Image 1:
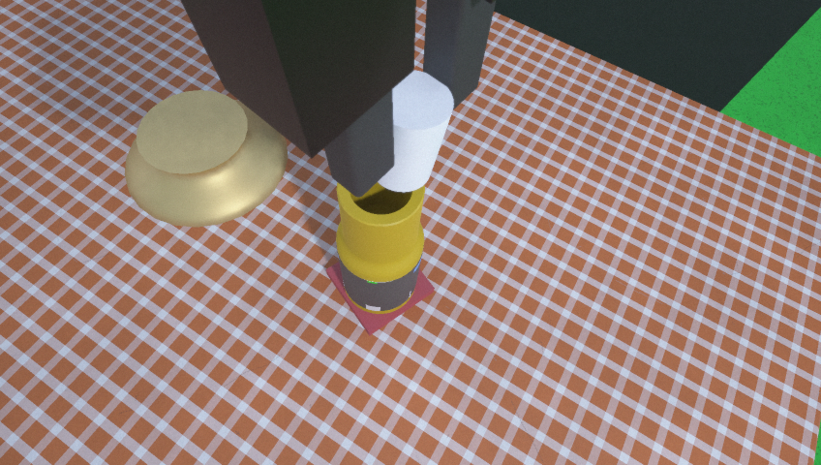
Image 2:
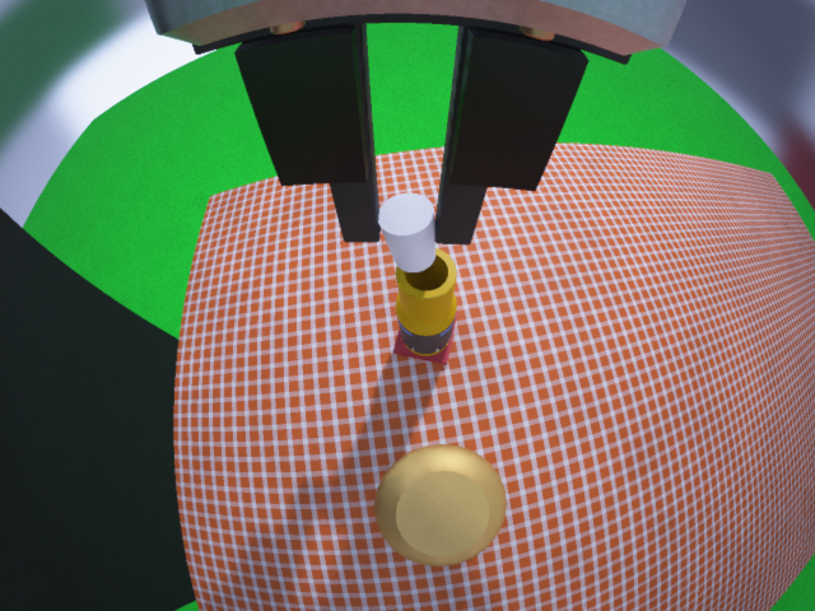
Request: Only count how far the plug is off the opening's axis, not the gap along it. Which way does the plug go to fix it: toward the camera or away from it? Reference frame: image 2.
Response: Toward the camera, 3 mm.
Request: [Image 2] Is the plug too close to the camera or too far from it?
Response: Too far
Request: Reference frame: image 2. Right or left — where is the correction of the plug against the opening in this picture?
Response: Right
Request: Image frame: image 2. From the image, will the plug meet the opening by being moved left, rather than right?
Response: No
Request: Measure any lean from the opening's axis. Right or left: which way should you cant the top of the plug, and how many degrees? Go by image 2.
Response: Right, 5 degrees
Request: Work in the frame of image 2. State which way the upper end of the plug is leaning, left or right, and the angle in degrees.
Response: Left, 5 degrees
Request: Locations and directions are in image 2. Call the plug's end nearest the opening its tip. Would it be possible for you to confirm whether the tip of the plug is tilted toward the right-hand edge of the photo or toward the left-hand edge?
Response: It is tilted toward the right-hand edge.
